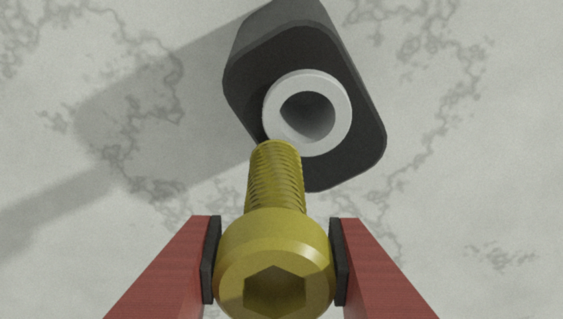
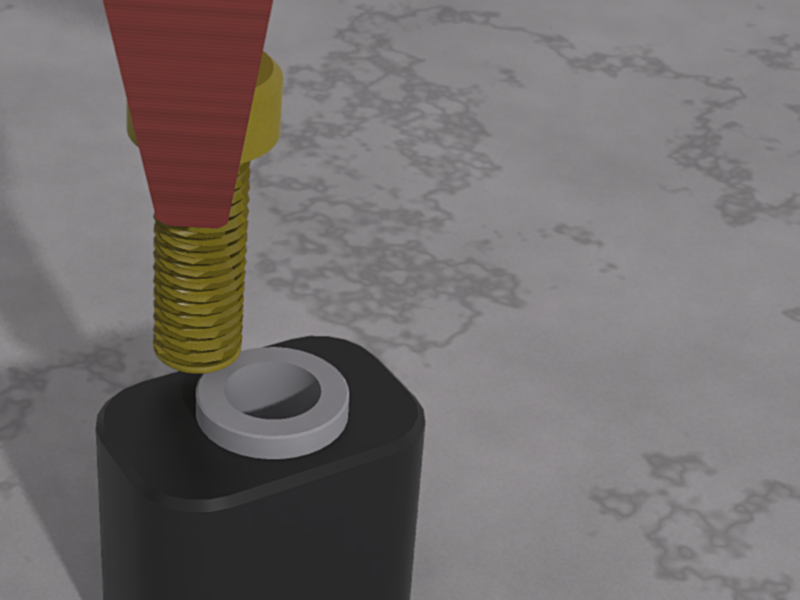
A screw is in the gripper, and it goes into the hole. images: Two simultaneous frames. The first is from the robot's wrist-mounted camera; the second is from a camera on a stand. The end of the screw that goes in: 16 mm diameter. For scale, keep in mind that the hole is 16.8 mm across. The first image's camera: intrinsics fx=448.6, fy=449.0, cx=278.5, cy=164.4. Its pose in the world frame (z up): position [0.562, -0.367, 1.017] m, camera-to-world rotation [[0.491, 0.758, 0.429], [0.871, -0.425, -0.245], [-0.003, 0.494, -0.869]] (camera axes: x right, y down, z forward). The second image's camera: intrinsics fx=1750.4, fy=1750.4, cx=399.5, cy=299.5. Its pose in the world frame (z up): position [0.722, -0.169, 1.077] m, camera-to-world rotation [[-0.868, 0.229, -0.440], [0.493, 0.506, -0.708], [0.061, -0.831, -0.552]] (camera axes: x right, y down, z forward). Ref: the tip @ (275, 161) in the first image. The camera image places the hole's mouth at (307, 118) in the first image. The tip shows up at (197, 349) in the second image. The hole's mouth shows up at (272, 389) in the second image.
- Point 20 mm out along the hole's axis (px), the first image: (311, 149)
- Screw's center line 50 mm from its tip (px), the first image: (274, 273)
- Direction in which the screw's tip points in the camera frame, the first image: [0.00, -0.47, 0.88]
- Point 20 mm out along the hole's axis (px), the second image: (275, 293)
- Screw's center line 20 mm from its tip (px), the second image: (200, 253)
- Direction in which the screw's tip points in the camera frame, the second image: [-0.09, 0.83, 0.56]
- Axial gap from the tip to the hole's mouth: 1.3 mm
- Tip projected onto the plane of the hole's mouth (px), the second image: (197, 355)
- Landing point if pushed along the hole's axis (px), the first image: (275, 159)
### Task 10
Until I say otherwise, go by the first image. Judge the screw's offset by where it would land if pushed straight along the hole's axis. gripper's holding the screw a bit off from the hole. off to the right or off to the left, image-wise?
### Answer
to the left
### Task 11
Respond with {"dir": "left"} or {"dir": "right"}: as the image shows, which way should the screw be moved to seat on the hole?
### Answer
{"dir": "right"}
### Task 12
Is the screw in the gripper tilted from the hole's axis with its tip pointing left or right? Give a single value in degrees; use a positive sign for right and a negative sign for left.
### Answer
-0.4
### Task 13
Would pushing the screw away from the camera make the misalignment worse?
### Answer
Yes
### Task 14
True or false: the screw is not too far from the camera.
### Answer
False
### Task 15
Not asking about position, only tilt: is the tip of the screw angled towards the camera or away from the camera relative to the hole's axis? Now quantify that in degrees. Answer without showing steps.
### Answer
Away, 1.5°
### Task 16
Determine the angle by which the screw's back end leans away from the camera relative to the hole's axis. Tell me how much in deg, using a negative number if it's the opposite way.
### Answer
-1.5
